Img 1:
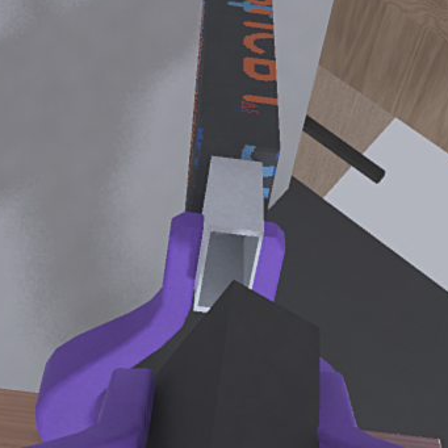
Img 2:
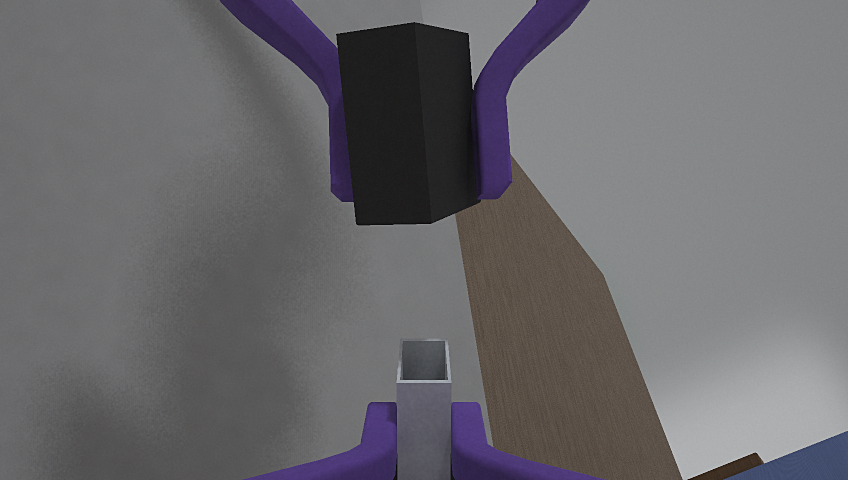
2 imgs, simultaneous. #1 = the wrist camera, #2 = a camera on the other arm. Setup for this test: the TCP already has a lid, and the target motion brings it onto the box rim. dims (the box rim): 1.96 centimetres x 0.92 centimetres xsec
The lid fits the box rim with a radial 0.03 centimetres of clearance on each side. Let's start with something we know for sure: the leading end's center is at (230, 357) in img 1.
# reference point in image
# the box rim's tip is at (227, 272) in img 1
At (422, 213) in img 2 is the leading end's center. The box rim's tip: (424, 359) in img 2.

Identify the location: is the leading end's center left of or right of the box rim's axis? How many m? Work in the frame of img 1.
Right, 0.0006 m

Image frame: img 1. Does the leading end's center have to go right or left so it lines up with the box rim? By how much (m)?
Left, 0.0006 m

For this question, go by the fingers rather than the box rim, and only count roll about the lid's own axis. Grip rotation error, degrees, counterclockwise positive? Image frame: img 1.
-31.5°

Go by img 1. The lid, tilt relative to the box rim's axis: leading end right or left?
Right

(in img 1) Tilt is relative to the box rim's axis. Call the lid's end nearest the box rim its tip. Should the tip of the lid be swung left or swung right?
It should be swung left.

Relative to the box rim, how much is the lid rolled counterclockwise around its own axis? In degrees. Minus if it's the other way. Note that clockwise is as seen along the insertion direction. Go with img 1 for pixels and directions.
-23.5

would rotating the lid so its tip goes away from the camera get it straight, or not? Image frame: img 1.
no

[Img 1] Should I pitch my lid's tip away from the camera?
No.

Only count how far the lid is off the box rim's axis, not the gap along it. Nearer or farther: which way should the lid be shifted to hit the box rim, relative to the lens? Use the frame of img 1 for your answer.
Farther

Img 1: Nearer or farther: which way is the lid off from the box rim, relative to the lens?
Nearer

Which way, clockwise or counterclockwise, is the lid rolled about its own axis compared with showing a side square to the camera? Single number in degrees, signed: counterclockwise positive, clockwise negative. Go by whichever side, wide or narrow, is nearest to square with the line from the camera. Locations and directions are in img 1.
-26.5
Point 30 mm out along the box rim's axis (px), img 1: (224, 415)
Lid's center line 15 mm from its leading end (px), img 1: (219, 436)
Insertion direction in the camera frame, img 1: [0.04, -0.56, 0.83]
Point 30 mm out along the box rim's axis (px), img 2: (424, 196)
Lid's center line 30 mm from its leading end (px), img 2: (407, 44)
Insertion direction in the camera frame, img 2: [0.00, 0.97, 0.25]
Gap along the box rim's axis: 0.0255 m
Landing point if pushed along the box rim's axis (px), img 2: (422, 344)
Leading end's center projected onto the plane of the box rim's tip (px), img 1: (232, 240)

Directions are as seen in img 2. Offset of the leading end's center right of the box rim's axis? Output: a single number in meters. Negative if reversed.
-0.0003
